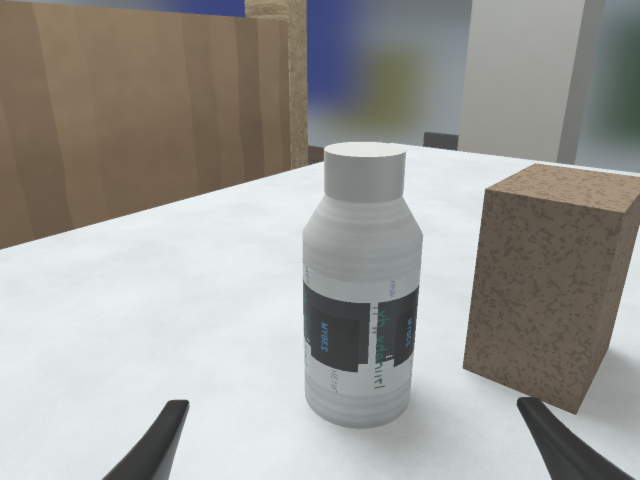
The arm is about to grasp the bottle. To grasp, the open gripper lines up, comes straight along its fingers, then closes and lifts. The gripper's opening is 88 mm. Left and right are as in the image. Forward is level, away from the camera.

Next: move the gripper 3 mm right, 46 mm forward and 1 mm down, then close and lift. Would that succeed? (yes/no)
no

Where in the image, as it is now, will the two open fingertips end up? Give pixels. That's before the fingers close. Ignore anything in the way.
(229, 320) and (475, 319)

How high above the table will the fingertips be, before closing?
43 mm

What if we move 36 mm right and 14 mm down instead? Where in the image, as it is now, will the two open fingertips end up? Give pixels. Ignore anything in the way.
(323, 443) and (638, 441)

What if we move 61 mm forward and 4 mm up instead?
(228, 287) and (458, 285)
